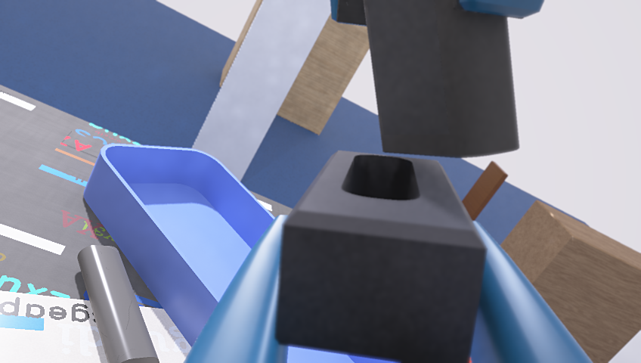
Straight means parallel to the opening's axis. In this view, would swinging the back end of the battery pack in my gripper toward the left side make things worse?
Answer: Yes
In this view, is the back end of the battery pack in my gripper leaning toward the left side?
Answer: Yes
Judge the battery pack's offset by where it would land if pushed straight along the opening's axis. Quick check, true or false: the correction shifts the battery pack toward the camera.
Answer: True
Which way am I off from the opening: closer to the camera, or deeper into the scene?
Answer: Deeper into the scene.
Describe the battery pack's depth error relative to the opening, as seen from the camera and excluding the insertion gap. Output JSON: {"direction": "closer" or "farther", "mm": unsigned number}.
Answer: {"direction": "farther", "mm": 9.1}
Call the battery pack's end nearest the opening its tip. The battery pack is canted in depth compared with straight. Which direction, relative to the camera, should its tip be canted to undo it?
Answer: Away from the camera
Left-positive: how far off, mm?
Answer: -13.2 mm
